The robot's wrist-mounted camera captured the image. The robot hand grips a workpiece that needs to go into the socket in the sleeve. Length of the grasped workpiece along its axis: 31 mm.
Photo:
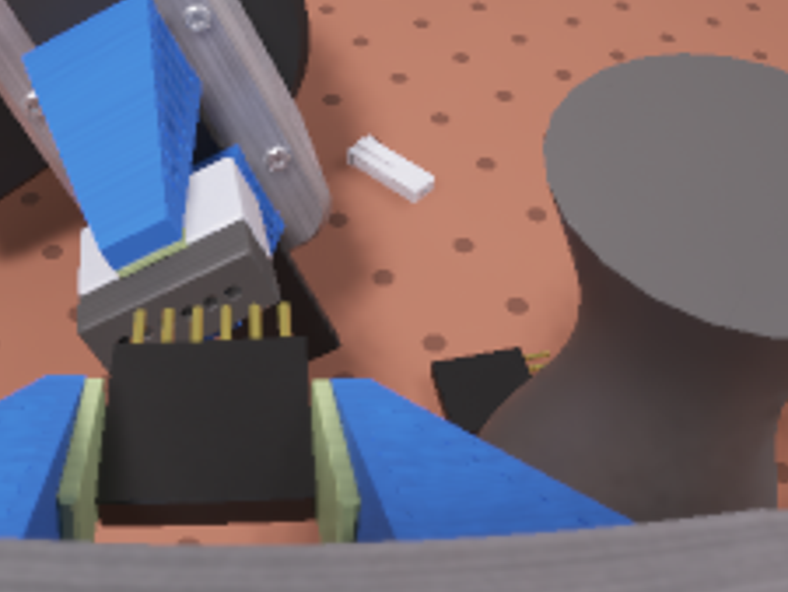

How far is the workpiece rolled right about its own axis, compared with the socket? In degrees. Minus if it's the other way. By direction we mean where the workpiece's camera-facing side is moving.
23
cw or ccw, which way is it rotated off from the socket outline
cw
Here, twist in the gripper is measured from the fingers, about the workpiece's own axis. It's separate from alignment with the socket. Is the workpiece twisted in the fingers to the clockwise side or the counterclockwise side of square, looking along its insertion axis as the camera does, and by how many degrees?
the counterclockwise side, 5 degrees
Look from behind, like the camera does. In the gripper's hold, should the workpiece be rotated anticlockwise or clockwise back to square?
It should be rotated clockwise by 5 degrees.
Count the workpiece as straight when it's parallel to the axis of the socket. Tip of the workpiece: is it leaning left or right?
Right.
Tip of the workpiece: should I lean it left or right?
Left.
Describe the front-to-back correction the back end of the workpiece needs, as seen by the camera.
Leaning toward the camera
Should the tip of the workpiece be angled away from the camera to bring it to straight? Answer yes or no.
yes
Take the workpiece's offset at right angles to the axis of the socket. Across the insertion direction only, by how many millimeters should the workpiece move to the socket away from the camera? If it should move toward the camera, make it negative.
+13.3 mm
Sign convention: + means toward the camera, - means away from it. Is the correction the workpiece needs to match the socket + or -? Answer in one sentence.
The correction is -.
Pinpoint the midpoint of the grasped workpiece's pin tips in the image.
(212, 310)
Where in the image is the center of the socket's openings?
(178, 318)
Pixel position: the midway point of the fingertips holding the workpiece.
(207, 423)
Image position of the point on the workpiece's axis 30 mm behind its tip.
(206, 509)
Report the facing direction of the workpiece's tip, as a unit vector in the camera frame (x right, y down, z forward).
[0.01, -0.55, 0.84]
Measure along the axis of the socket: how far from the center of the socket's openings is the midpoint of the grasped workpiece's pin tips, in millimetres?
16.1 mm
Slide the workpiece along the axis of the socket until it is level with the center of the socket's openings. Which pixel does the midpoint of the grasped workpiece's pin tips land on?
(201, 237)
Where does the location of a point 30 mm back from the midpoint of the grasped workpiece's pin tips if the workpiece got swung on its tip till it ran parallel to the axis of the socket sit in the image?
(238, 494)
